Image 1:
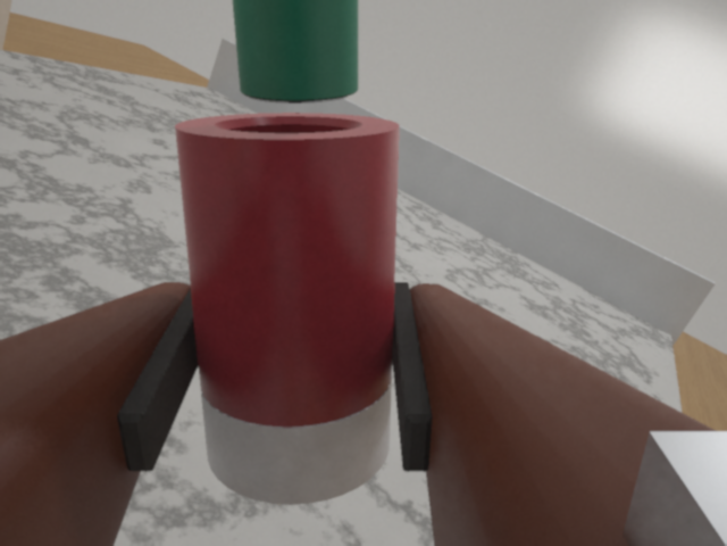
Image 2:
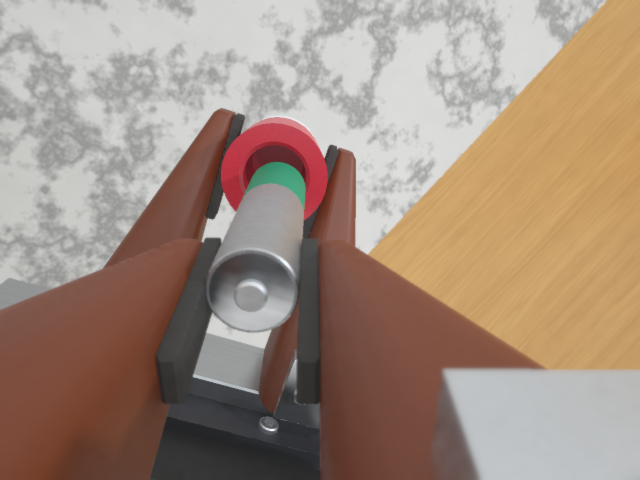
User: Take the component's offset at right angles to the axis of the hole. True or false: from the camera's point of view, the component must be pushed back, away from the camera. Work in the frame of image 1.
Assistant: True
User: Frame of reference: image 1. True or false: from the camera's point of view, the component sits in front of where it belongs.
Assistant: True
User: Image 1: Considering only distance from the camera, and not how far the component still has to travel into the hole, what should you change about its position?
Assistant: Move it farther from the camera
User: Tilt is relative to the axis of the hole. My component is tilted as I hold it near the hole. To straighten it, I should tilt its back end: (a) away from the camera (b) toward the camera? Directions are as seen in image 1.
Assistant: a
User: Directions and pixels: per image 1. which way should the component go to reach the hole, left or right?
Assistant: left
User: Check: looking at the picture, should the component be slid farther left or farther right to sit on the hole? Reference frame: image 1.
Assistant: Farther left
